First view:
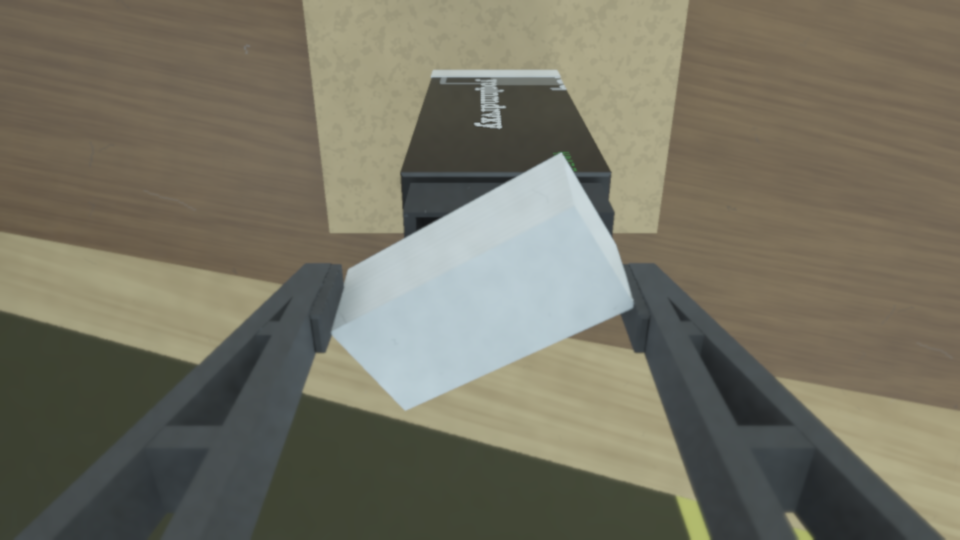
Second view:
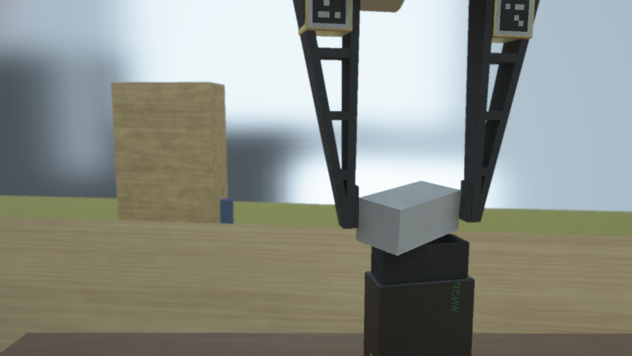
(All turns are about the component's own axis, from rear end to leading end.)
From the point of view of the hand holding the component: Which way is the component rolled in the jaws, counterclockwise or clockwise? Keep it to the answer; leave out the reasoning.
Counterclockwise

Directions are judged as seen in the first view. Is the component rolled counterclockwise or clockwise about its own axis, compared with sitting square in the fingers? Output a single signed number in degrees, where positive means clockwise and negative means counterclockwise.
-32

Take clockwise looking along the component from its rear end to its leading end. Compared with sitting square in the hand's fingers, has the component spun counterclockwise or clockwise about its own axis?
Counterclockwise
